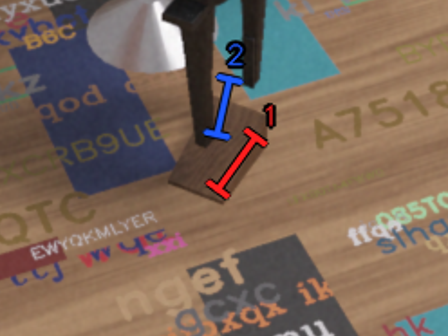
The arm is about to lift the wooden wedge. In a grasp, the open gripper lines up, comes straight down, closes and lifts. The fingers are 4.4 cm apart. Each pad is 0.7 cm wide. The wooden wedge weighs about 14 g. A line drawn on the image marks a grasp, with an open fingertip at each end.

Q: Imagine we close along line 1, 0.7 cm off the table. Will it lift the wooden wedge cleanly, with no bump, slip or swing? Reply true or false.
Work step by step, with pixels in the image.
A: Open fingertips: (218, 189) and (255, 137)
Way in: a finger hits the wooden wedge at (261, 115).
Answer: false
